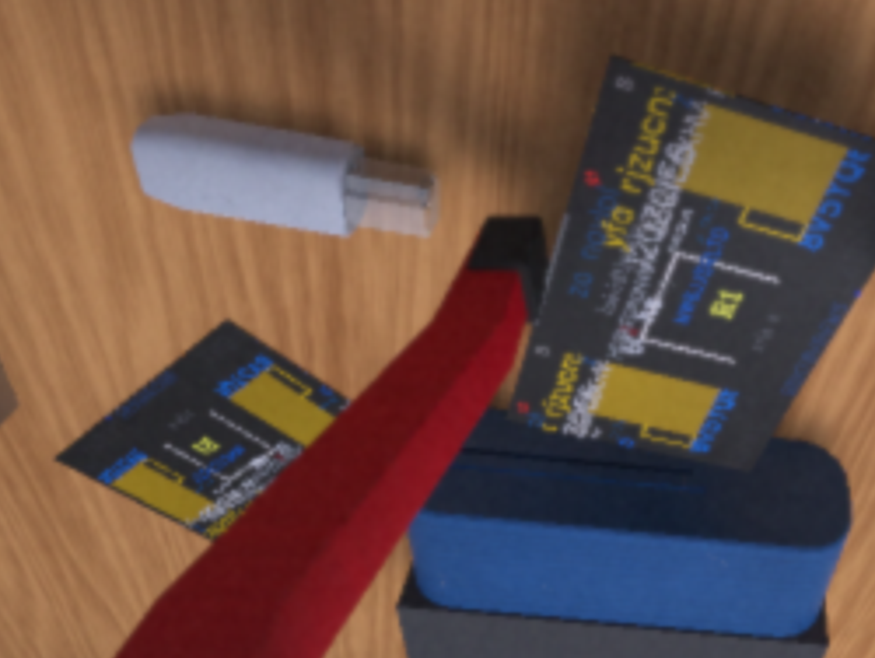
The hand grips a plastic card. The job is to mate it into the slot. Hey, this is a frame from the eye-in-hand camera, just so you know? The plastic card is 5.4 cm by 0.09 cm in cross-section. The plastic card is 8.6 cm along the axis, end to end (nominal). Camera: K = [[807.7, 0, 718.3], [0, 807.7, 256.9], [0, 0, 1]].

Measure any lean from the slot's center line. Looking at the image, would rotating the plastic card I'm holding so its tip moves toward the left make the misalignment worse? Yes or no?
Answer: Yes
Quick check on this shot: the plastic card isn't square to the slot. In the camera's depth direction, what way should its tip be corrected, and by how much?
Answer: Toward the camera, 2°
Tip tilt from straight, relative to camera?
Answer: 2° away from the camera.
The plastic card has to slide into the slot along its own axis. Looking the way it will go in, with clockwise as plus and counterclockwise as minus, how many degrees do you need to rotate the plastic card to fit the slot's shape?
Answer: +2°
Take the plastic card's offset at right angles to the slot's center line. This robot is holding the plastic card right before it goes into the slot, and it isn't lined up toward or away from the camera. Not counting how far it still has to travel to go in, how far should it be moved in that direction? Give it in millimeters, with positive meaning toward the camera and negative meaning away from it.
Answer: -9.0 mm
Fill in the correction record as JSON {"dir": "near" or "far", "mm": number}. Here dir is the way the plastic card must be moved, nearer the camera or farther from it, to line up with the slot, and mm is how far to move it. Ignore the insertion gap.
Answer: {"dir": "far", "mm": 9.0}
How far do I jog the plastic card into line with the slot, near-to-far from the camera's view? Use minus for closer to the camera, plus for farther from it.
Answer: +9.0 mm
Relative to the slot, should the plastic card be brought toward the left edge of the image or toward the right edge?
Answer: It should be brought toward the left edge.
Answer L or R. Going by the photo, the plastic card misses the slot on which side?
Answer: R
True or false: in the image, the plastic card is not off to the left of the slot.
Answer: True
